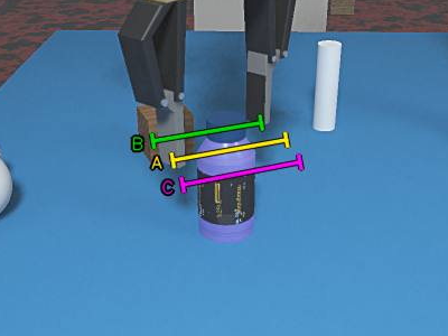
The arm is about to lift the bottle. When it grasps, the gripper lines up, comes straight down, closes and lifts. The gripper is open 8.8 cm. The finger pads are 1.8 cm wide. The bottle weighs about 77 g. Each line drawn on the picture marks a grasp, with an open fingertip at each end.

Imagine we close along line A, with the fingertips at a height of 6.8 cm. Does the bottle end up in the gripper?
Yes.
